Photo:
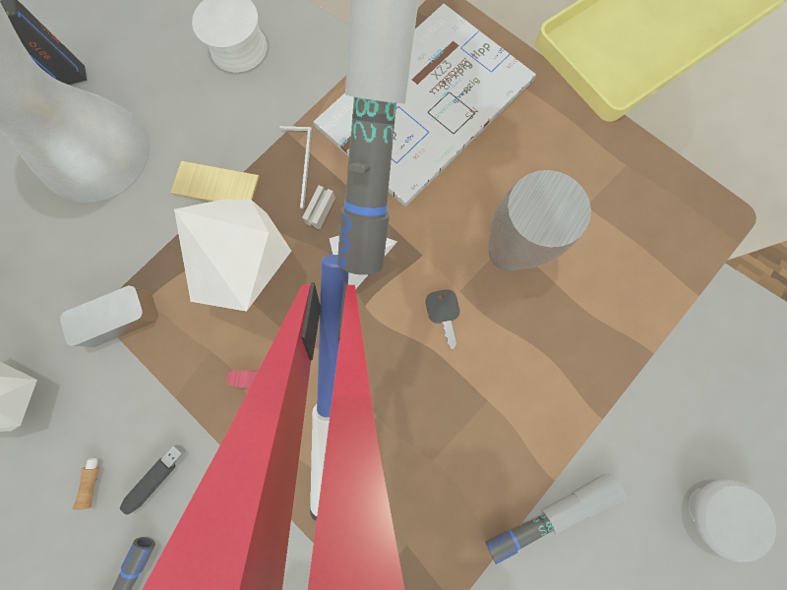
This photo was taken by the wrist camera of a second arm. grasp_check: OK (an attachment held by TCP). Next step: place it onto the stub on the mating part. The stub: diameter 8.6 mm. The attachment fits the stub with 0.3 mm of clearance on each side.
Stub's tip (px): [335, 259]
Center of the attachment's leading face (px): [360, 265]
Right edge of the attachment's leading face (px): [382, 266]
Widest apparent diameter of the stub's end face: 23 px
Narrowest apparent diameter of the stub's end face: 10 px
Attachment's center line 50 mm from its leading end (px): [378, 65]
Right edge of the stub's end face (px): [347, 260]
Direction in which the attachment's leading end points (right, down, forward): [-0.13, 0.86, 0.50]
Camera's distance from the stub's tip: 11.4 cm
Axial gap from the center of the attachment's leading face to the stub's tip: 1 mm
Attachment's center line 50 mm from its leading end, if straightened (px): [378, 65]
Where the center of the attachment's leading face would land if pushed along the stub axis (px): [360, 267]
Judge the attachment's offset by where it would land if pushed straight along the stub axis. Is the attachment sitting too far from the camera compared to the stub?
No
